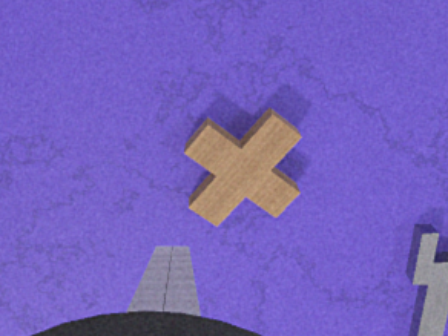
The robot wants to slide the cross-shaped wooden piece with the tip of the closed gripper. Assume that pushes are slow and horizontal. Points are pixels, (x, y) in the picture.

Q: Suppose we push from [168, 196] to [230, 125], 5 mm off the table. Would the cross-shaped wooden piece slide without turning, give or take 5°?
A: No.
